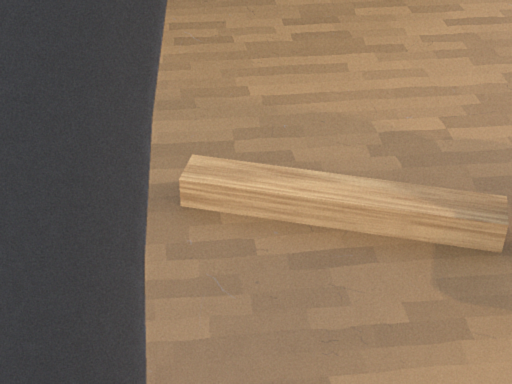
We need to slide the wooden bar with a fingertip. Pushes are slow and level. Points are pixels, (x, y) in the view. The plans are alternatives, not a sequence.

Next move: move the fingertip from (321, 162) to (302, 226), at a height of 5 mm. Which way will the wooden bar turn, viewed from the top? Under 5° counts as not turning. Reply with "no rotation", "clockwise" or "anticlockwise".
anticlockwise

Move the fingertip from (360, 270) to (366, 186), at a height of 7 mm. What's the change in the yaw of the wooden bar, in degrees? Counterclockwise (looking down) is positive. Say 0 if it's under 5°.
25

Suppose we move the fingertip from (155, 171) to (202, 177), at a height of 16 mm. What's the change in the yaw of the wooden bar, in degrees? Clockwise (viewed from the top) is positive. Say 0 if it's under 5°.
0

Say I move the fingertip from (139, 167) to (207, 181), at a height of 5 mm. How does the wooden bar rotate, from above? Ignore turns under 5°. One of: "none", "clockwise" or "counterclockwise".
none
